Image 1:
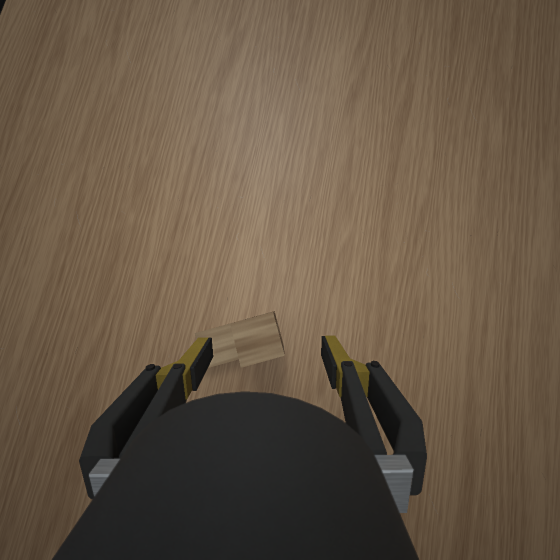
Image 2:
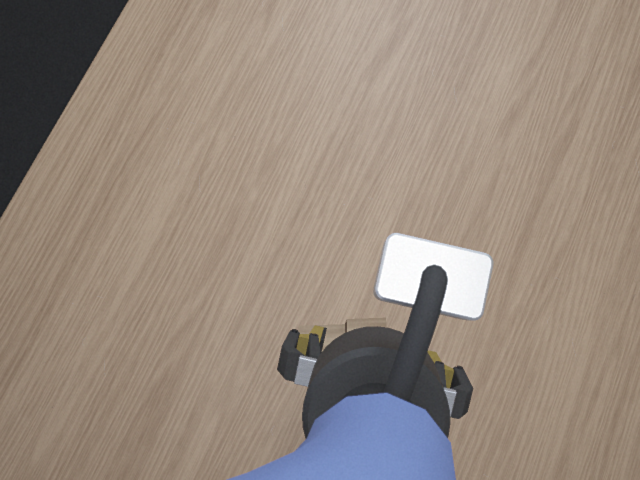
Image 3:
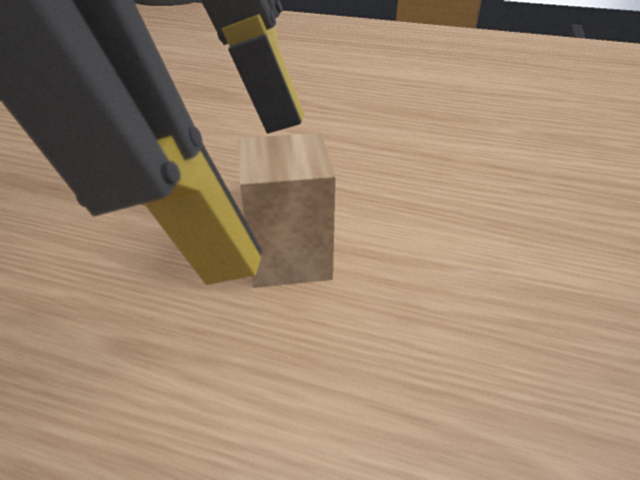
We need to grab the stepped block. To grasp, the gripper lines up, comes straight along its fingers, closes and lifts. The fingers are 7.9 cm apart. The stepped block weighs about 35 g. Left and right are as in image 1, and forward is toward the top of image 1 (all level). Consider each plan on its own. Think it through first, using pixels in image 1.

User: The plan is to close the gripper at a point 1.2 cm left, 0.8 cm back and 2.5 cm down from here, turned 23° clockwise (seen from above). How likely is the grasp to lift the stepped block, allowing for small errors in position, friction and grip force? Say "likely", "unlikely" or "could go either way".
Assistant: Open fingertips: (210, 333) and (298, 369)
Their height above the table: 1.6 cm
Way in: clear.
The fingers overlap it by 3.2 cm from their tips.
They meet a corner or a slope.
That's too steep for friction to hold.
Answer: unlikely

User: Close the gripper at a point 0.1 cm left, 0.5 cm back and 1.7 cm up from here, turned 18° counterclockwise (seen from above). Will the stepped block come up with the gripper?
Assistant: Open fingertips: (206, 379) and (320, 338)
Their height above the table: 5.8 cm
Way in: clear.
Between the pads: nothing. They close 0.8 cm short of it.
Answer: No.

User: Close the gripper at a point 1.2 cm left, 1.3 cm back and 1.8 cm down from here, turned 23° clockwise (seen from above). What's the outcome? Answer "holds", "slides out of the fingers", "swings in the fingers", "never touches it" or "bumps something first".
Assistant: Open fingertips: (207, 340) and (299, 378)
Their height above the table: 2.3 cm
Way in: clear.
The fingers overlap it by 2.3 cm from their tips.
They meet a corner or a slope.
That's too steep for friction to hold.
Answer: slides out of the fingers

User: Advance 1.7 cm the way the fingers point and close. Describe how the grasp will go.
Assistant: Open fingertips: (218, 336) and (317, 335)
Their height above the table: 2.5 cm
Way in: clear.
The fingers overlap it by 2.7 cm from their tips.
Width at the pads: 3.5 cm
Once gripped, the pads press on it head-on.
Weight: about 35 g
Center of mass: (252, 337)
The pads can hold that.
Answer: It's held firmly, and lifts cleanly.

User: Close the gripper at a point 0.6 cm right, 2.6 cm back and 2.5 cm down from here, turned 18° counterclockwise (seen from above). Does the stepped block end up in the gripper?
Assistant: Open fingertips: (229, 391) and (320, 358)
Their height above the table: 1.6 cm
Way in: clear.
Between the pads: nothing. They close 1.1 cm to the side of it.
Answer: No.

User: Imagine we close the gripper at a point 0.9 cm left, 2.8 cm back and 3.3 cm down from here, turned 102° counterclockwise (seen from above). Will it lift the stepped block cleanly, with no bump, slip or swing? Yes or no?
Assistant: Open fingertips: (248, 328) and (268, 422)
Their height above the table: 0.8 cm
Way in: a finger hits the stepped block at (271, 321).
Answer: No
